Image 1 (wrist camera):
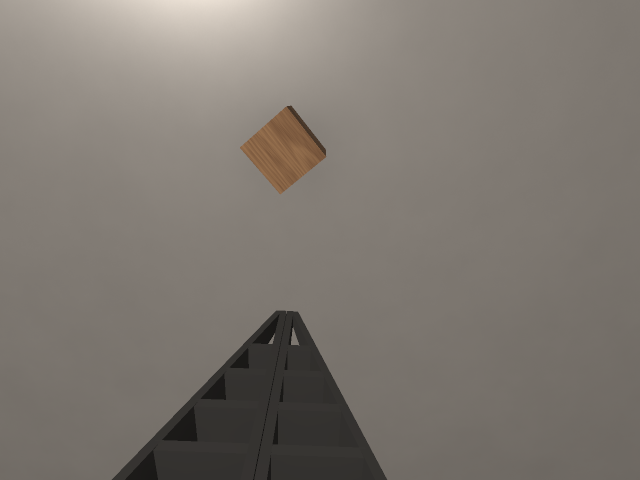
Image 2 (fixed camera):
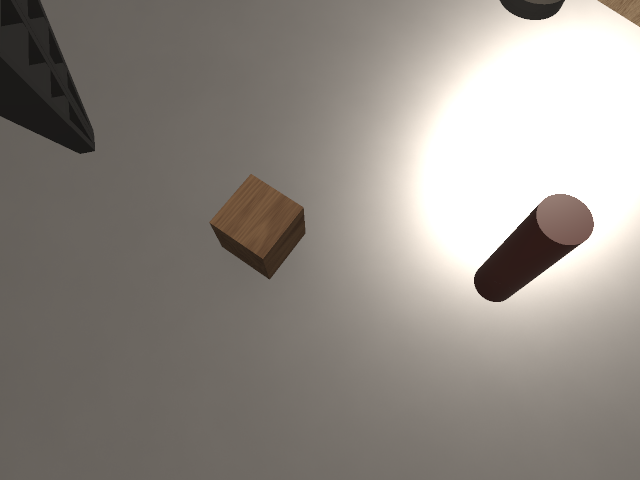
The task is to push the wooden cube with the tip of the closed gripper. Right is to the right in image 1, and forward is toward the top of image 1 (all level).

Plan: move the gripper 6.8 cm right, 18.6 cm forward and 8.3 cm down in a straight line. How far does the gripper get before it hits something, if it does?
About 18.4 cm
